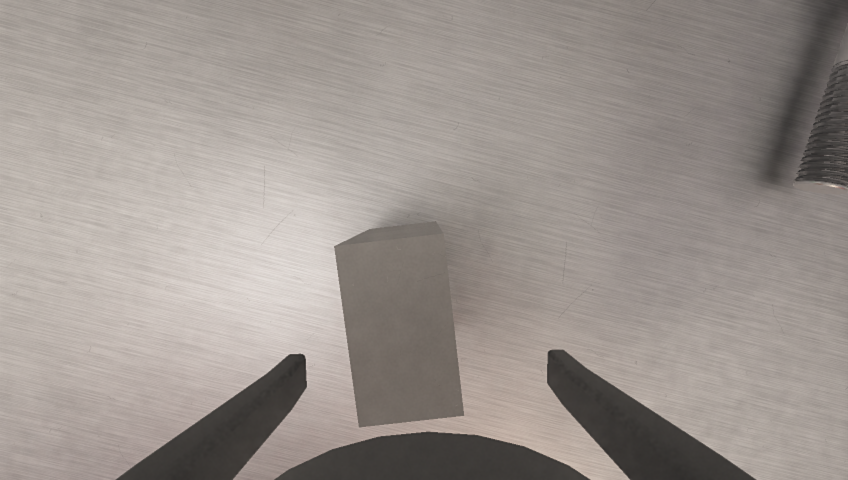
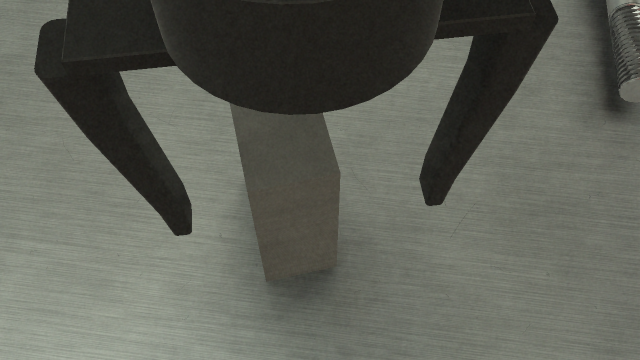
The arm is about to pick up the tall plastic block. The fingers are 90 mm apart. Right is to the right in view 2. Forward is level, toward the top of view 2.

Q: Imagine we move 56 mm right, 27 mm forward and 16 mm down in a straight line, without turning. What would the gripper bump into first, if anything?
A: The tall plastic block
